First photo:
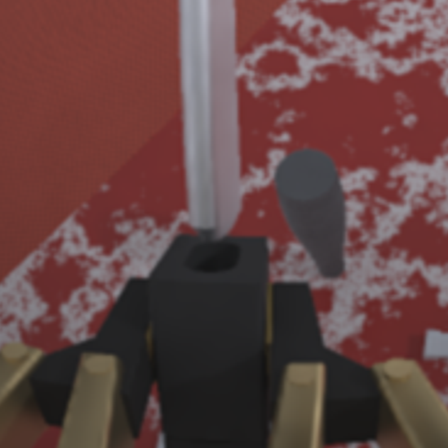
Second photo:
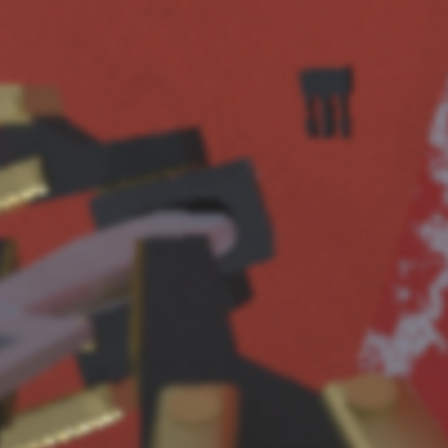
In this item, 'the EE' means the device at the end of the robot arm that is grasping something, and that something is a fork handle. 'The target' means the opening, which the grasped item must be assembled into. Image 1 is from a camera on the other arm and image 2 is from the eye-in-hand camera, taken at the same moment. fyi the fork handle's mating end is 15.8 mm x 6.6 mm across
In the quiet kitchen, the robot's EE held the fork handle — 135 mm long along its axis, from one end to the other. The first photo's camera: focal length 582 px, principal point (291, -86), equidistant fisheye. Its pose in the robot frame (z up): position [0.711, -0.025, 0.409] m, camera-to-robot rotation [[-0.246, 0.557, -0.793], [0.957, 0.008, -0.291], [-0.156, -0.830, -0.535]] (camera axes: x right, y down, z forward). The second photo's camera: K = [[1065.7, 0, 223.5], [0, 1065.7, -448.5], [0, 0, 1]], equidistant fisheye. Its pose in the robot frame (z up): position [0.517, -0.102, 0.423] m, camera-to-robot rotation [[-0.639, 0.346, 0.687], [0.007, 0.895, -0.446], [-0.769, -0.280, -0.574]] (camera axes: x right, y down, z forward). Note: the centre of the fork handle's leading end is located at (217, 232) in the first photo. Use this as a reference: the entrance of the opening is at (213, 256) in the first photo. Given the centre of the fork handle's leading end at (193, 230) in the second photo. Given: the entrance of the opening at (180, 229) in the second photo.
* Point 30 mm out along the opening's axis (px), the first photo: (209, 109)
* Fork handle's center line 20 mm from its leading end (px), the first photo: (212, 138)
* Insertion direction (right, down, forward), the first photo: [0.02, 0.97, -0.25]
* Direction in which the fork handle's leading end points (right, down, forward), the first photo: [0.03, 0.99, -0.14]
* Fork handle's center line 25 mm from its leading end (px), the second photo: (162, 244)
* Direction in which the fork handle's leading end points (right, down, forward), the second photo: [0.16, 0.51, 0.85]
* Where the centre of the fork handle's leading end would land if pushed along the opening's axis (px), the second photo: (195, 228)
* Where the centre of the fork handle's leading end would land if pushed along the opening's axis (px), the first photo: (217, 252)
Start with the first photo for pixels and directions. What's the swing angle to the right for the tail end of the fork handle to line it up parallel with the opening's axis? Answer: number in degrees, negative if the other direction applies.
1
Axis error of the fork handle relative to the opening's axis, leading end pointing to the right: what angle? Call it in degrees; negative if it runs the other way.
1
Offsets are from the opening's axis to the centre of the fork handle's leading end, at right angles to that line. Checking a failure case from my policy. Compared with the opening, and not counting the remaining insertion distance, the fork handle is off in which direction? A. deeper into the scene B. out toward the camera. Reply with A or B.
A
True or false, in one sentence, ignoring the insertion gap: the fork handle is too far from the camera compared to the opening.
True, it is too far from the camera.
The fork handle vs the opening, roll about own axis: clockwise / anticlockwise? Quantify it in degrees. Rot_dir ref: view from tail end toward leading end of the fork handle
17° clockwise
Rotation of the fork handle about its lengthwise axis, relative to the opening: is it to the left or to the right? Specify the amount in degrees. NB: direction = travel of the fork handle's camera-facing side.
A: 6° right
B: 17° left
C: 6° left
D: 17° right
B
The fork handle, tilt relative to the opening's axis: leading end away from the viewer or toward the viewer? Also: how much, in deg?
6° away
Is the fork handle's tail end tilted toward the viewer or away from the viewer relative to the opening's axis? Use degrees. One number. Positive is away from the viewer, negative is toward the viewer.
-6
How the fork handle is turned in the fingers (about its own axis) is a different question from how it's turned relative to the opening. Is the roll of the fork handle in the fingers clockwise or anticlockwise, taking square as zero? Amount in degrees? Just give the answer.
4° clockwise
